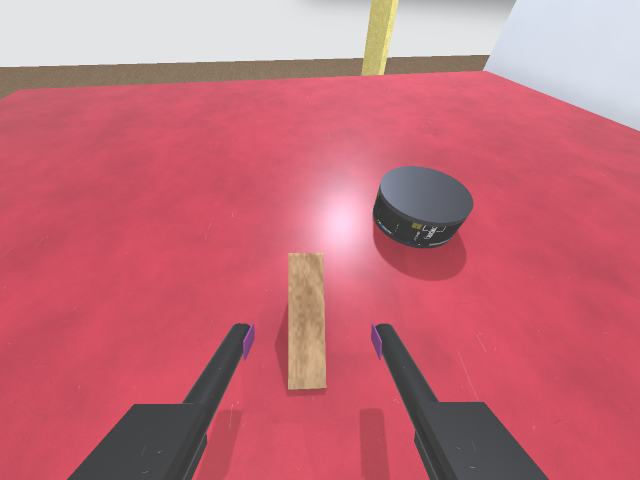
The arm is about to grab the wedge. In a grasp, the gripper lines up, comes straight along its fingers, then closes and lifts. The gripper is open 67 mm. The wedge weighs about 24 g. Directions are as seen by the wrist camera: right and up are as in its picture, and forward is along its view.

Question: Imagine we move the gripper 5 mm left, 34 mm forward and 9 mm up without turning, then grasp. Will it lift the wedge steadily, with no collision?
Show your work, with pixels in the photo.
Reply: Open fingertips: (261, 299) and (353, 300)
Their height above the table: 12 mm
Way in: clear.
The fingers overlap it by 21 mm from their tips.
Width at the pads: 23 mm
Once gripped, the pads press on it head-on.
Weight: about 24 g
Center of mass: (306, 306)
The pads can hold that.
Answer: Yes

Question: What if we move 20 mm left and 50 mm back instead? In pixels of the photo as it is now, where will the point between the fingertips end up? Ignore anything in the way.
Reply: (252, 389)

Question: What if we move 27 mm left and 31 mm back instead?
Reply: (248, 360)
